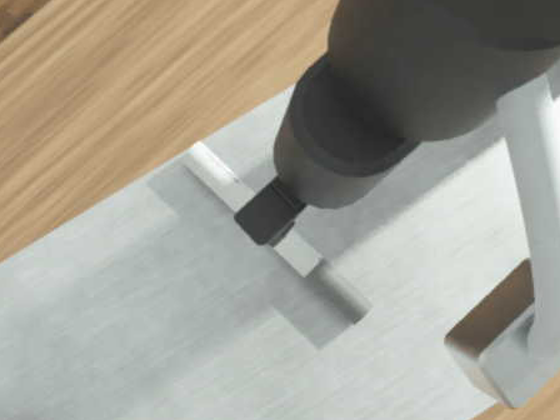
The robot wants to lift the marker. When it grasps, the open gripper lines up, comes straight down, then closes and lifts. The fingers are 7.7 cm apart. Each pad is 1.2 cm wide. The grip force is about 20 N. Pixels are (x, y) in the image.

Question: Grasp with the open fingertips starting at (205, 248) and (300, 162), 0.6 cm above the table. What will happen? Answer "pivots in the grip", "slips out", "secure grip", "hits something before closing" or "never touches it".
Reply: secure grip
